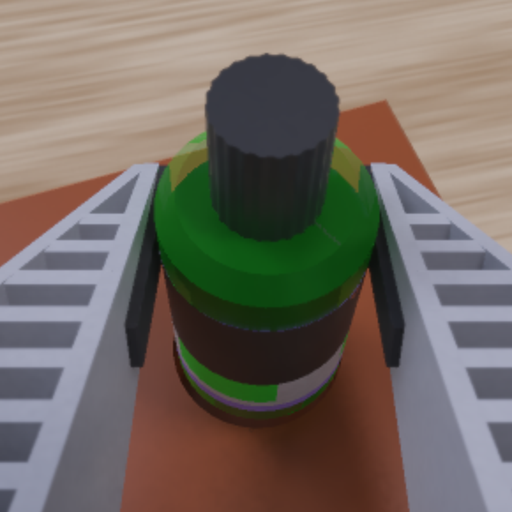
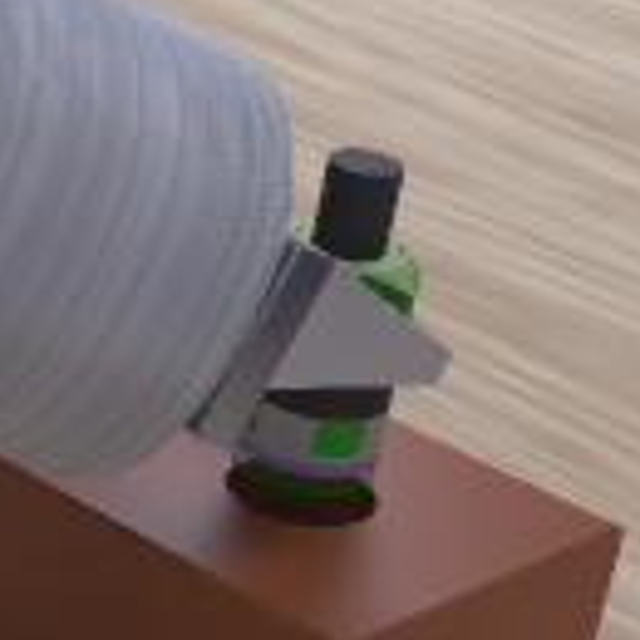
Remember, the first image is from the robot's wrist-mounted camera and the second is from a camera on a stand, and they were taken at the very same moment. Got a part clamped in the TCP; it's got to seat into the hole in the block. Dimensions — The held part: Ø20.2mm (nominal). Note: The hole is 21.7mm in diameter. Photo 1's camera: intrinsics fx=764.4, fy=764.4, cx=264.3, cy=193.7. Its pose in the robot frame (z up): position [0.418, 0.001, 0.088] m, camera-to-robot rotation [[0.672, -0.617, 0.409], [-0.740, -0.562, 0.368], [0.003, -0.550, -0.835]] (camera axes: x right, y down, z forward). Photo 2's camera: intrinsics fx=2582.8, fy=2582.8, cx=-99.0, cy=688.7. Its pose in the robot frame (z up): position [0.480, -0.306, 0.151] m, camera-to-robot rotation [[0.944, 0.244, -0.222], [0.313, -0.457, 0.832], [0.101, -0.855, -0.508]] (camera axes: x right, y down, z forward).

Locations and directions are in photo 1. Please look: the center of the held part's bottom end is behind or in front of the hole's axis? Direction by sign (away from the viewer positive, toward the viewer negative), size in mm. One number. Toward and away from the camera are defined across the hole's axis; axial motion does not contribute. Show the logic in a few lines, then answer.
Photo 1: lower end at [259, 343], hole at [257, 343]
Photo 2: lower end at [298, 476], hole at [301, 490]
Let g be the gap along the axis, d the offset away from photo 1's camera, and s the offset to the right in photo 1
s ≈ 0.2 mm
In photo 1 it looks 0.0 mm out along the axis: 0.38 g + 0.92 d = 0.0
In photo 2 it looks 2.0 mm out along the axis: 0.91 g + 0.25 d - 0.33 s = 2.0
Solving: g = 2.6 mm, d = -1.1 mm
Answer: -1.1
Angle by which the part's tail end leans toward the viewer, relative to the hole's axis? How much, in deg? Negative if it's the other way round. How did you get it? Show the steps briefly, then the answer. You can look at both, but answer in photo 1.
If it were straight, the part would be seen about 22° from end-on
It's seen about 22° from end-on
Its tail end leans 22 - 22 = 0°
Answer: 0
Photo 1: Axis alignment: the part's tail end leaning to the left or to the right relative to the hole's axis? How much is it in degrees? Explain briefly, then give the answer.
Lower end at [259, 343]
30 mm back along its center line: [266, 218]
If it were straight, that would be at [258, 217]
The difference has a component of 7.7 px to the right
At about 10.84 px/mm, that's 7.7 / 10.84 = 0.7 mm
Its tail end leans asin(0.7 / 30) = 1° that way, so its lower end points to the left
Answer: Right, 1°
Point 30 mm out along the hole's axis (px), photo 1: [256, 222]
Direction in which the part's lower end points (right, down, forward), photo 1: [-0.03, 0.55, 0.83]
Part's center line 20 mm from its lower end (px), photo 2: [327, 345]
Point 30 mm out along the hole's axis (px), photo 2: [341, 292]
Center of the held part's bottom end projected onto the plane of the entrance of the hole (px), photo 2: [295, 492]
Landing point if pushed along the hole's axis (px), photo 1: [259, 351]
